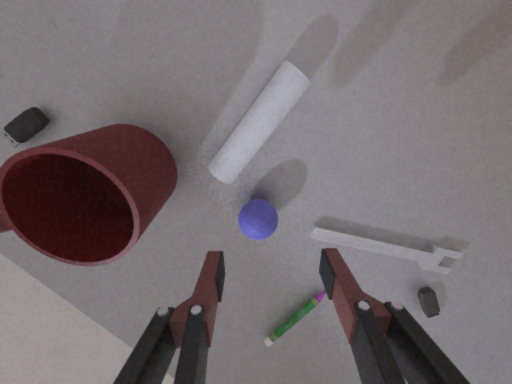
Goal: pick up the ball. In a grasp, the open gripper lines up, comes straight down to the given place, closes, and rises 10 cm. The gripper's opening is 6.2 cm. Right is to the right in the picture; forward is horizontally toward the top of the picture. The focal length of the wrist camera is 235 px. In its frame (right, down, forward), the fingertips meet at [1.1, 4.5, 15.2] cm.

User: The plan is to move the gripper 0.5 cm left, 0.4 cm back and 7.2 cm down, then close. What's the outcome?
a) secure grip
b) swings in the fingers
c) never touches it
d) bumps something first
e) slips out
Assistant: a

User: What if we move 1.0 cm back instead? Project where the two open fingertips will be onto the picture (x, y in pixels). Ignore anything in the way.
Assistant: [225, 274] and [318, 272]

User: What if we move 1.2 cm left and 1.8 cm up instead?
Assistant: [199, 284] and [307, 282]

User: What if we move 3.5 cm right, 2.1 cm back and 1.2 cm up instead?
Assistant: [279, 301] and [376, 298]

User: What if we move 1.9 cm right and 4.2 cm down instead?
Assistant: [253, 226] and [330, 224]

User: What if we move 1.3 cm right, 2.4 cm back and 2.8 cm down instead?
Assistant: [246, 261] and [324, 259]

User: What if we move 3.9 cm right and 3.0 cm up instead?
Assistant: [292, 300] and [407, 297]

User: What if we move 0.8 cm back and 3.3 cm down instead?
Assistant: [229, 242] and [308, 240]
